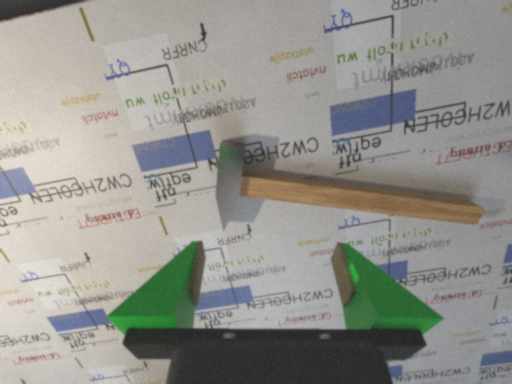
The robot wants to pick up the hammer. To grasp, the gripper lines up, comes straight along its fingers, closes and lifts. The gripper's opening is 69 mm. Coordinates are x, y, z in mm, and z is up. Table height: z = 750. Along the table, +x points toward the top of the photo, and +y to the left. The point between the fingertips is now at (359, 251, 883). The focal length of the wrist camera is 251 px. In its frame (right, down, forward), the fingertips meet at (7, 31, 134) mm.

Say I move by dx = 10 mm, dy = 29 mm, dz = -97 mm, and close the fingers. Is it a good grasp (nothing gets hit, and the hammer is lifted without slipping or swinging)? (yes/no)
no

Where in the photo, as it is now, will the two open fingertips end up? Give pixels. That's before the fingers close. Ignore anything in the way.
(190, 173) and (269, 175)

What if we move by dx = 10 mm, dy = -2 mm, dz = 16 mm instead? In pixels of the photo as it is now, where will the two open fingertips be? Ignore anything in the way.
(199, 250) and (349, 252)

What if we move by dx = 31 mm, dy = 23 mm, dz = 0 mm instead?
(151, 196) and (293, 198)

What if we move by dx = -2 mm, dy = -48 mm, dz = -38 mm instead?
(285, 217) and (385, 219)

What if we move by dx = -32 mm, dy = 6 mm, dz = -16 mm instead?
(203, 275) and (310, 276)
